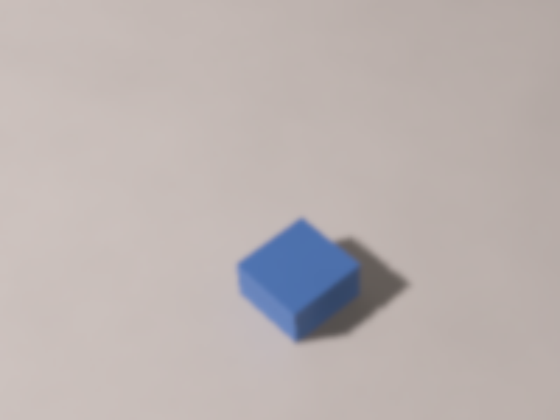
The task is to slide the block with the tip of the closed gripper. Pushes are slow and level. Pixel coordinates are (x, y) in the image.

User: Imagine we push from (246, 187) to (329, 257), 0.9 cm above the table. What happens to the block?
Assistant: It slides, and turns clockwise by about 40° (seen from above).
